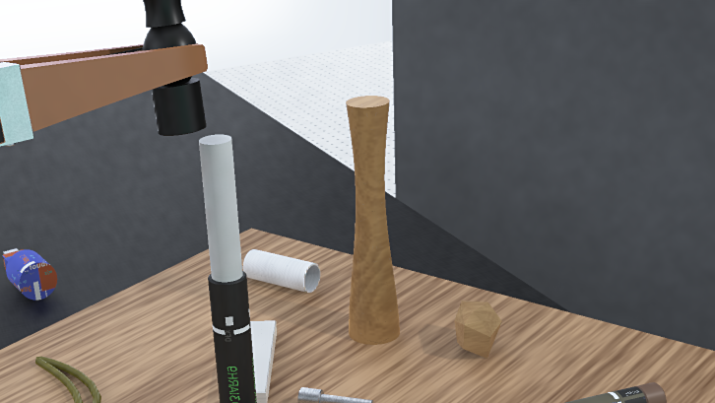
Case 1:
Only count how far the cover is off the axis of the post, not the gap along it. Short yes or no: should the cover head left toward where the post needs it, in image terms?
No

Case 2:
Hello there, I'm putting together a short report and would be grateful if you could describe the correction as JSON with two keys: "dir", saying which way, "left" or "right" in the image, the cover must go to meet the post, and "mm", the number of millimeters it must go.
{"dir": "right", "mm": 13.7}

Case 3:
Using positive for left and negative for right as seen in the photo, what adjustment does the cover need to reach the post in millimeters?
-13.7 mm

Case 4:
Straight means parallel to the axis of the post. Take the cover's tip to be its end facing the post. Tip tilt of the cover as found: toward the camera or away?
As found, the tip is tilted 5.9° toward the camera.

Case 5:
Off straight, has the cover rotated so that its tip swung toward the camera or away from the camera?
Toward the camera

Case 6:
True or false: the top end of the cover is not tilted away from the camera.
False

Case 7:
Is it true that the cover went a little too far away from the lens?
No

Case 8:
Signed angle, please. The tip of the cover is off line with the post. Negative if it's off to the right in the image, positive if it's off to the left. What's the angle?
-3.2°
